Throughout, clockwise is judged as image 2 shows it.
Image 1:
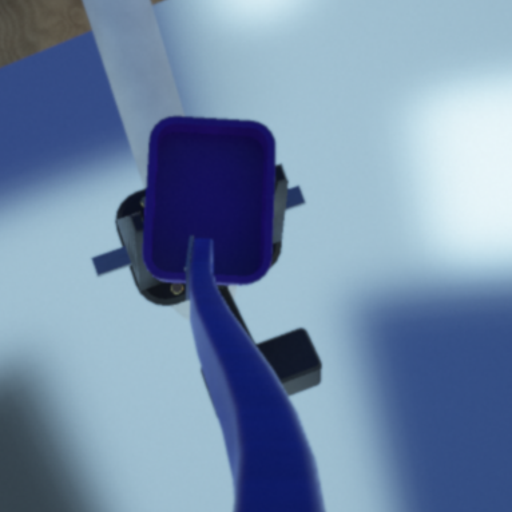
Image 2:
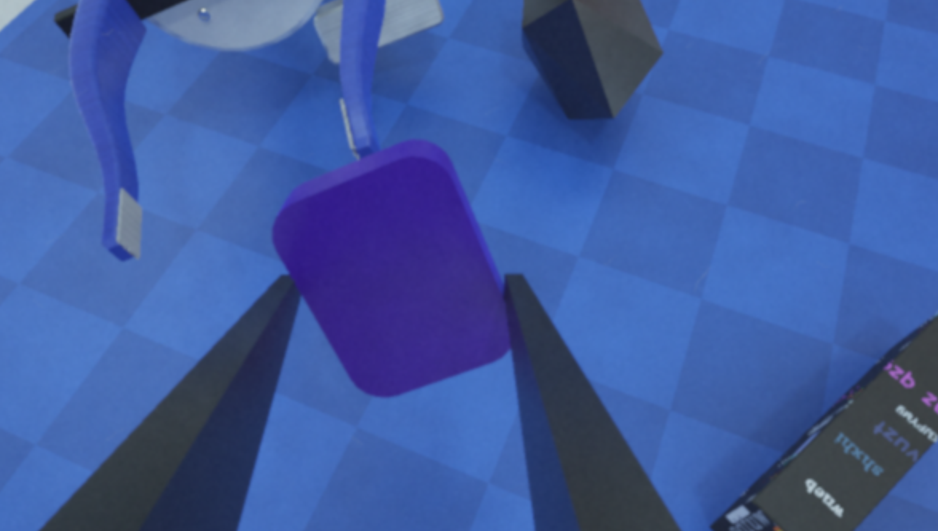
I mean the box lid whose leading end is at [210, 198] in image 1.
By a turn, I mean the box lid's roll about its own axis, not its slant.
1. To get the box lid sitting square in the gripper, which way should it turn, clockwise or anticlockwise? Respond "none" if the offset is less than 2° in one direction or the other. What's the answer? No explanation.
clockwise
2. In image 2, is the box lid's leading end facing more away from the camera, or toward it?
away
